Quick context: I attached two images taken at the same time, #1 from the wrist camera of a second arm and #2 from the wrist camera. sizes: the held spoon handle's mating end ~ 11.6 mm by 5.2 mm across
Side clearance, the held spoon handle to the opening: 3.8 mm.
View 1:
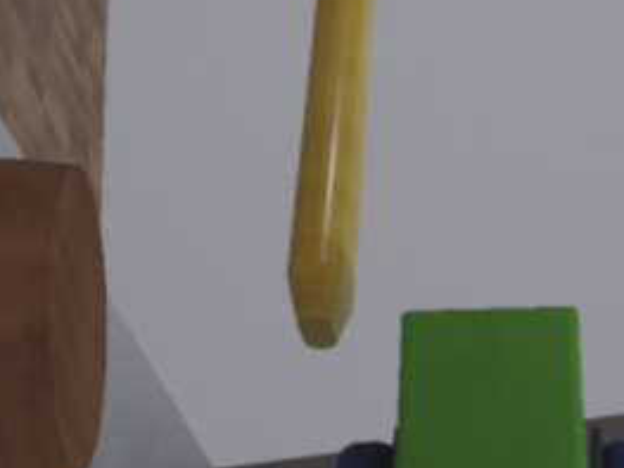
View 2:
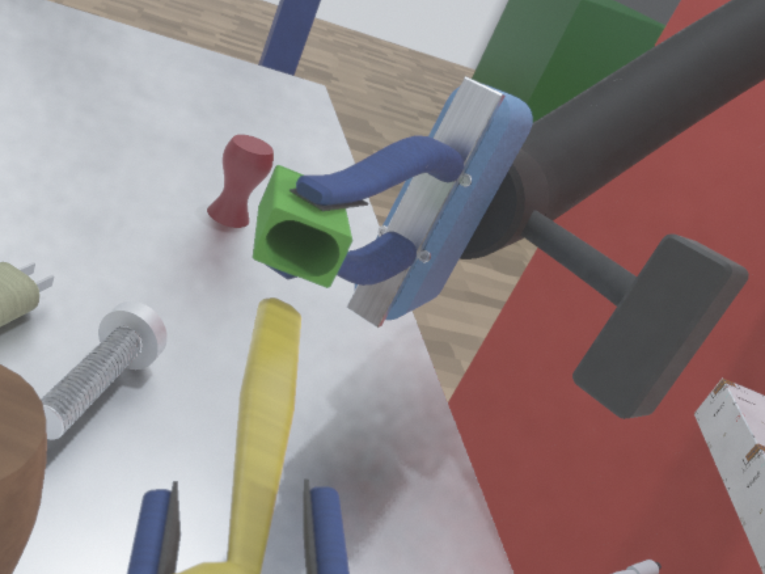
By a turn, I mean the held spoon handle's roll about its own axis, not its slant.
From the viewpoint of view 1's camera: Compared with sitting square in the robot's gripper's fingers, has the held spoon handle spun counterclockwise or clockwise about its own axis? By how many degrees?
counterclockwise, 26°

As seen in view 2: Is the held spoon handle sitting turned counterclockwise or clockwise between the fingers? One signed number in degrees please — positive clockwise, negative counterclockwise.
26

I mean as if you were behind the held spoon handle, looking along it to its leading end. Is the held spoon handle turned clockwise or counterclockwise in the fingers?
clockwise
